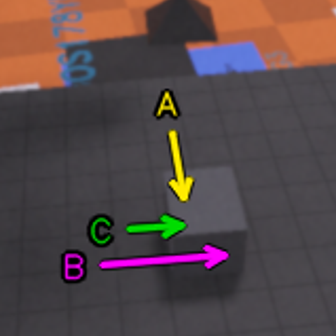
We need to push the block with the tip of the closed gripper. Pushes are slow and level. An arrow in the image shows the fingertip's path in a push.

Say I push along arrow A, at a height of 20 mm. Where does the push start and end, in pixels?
From (172, 133) to (183, 197)

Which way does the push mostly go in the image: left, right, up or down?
down

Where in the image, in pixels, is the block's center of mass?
(203, 221)

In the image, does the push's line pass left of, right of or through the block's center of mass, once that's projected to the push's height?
Left of it

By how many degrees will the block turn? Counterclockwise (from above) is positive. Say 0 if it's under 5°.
36
